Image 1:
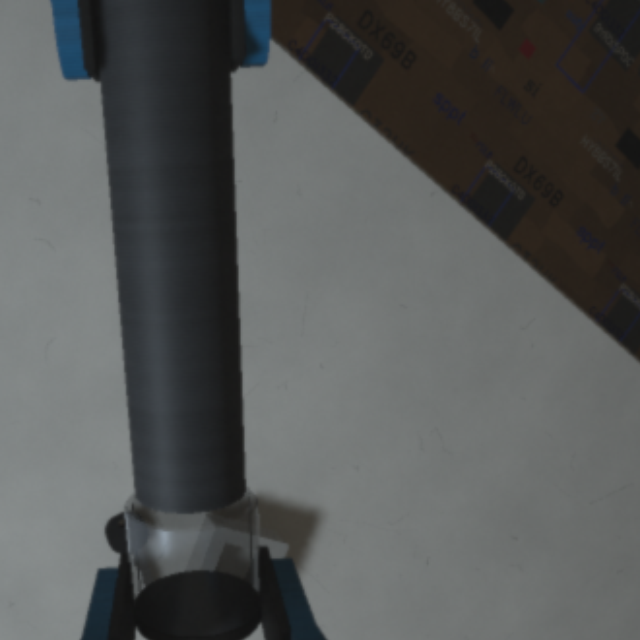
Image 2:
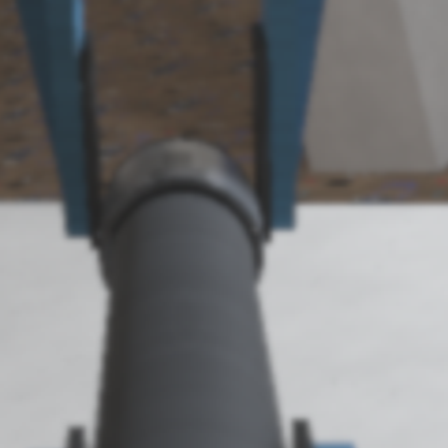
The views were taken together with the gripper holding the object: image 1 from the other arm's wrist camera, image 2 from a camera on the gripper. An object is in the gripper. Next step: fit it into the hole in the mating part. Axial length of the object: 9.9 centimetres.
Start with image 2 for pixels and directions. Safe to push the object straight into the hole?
Yes. It's lined up and straight, so push it straight in.

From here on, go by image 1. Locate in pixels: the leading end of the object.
(190, 490)

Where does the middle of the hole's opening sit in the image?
(190, 500)

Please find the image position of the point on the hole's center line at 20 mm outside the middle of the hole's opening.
(184, 397)

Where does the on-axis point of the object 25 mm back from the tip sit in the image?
(182, 358)

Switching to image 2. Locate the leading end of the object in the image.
(181, 261)

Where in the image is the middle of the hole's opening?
(181, 257)

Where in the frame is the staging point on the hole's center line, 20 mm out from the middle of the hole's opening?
(183, 303)

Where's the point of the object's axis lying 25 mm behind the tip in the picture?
(183, 322)

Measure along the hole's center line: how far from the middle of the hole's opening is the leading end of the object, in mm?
2 mm

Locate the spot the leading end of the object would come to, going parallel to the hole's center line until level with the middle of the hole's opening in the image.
(181, 257)

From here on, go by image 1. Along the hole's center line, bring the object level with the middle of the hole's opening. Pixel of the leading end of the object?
(190, 500)
